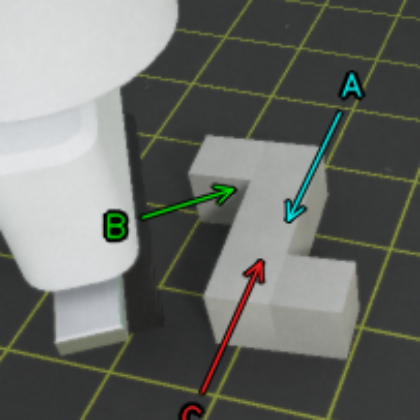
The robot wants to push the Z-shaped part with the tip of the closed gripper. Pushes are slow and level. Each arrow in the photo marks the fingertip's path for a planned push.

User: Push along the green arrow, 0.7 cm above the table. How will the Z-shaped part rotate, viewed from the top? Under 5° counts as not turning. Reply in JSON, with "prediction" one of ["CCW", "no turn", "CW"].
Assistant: {"prediction": "CW"}
